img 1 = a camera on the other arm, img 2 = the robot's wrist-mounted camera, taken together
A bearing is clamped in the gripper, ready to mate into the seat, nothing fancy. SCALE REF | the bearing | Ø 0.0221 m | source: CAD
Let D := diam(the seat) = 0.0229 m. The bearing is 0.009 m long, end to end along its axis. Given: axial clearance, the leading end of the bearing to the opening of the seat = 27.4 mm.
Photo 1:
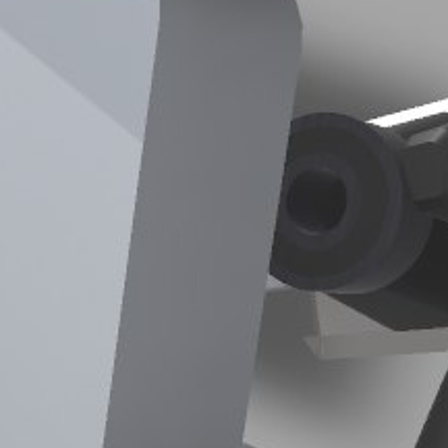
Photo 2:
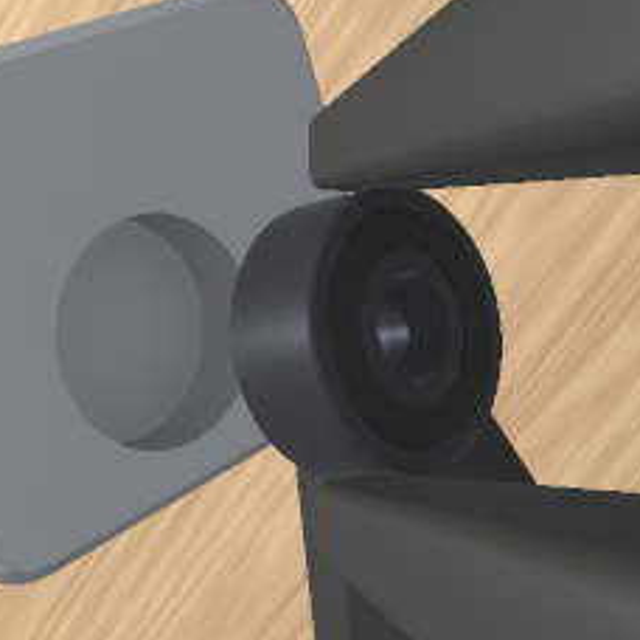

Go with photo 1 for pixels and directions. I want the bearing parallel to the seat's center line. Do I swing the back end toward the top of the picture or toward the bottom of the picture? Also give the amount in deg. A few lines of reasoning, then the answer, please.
Leading end at [315, 201]
10 mm back along its center line: [356, 209]
If it were straight, that would be at [363, 202]
The difference has a component of 6.7 px toward the bottom of the picture
At about 7.73 px/mm, that's 6.7 / 7.73 = 0.9 mm
Its back end leans asin(0.9 / 10) = 5° that way, so its leading end points toward the top of the picture
Answer: Up, 5°
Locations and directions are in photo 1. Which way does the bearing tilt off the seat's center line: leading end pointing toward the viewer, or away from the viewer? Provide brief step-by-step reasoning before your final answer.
Leading end at [315, 201]
10 mm back along its center line: [356, 209]
If it were straight, that would be at [363, 202]
The difference has a component of 7.0 px away from the viewer
At about 6.77 px/mm, that's 7.0 / 6.77 = 1.0 mm
Its back end leans asin(1.0 / 10) = 6° that way, so its leading end points toward the viewer
Answer: Toward
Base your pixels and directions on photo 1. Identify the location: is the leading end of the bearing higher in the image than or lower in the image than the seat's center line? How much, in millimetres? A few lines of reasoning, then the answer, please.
Leading end at [315, 201], seat at [157, 213]
Gap along the axis ≈ 27.4 mm
Pushed straight in, it lands at [157, 196]
Its miss has a component of 17.4 px toward the top of the picture
Scale that way ≈ 9.37 px/mm
Offset = 17.4 / 9.37 = 1.9 mm
Answer: Higher, 1.9 mm
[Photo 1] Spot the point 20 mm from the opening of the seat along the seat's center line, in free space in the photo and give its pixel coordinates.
[277, 215]
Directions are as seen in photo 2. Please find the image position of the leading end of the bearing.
[334, 339]
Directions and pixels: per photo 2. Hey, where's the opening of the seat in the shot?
[160, 331]
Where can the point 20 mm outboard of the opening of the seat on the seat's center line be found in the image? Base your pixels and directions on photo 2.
[293, 333]
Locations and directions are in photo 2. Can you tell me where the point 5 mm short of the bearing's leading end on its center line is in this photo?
[379, 332]
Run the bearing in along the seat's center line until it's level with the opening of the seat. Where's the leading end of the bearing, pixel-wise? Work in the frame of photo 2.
[144, 335]
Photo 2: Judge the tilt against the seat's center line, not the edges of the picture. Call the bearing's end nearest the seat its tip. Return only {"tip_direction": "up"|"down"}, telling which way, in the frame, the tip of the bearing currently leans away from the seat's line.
{"tip_direction": "down"}
